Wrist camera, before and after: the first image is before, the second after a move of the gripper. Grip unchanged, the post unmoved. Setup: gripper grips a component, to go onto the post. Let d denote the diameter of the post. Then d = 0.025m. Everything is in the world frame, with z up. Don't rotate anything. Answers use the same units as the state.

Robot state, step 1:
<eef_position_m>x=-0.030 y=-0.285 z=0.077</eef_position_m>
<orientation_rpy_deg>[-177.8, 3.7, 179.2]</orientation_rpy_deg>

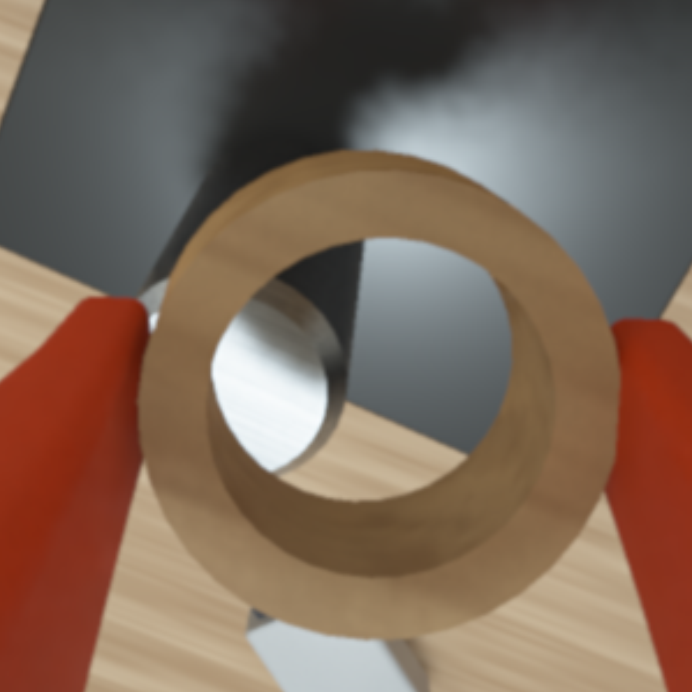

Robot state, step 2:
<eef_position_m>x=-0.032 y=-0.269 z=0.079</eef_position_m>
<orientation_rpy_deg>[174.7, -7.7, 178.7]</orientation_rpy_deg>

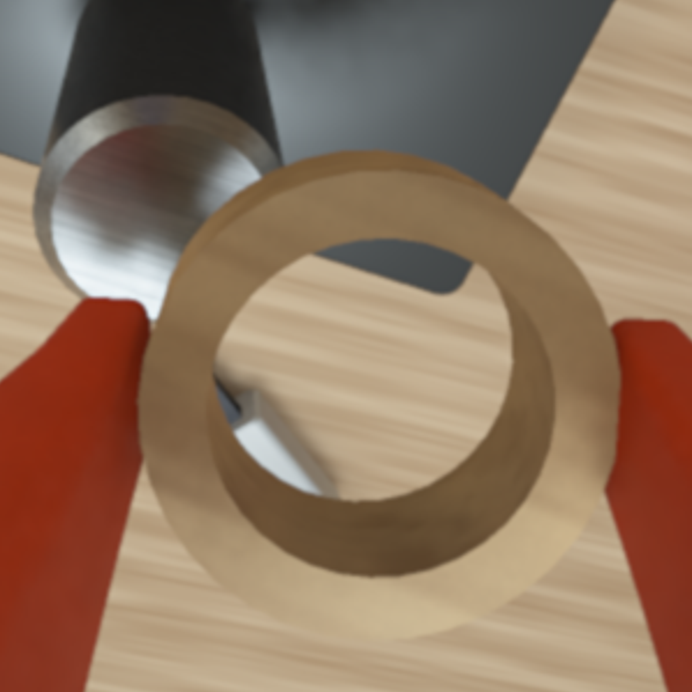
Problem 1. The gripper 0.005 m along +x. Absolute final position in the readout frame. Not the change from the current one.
x=-0.027 y=-0.269 z=0.079
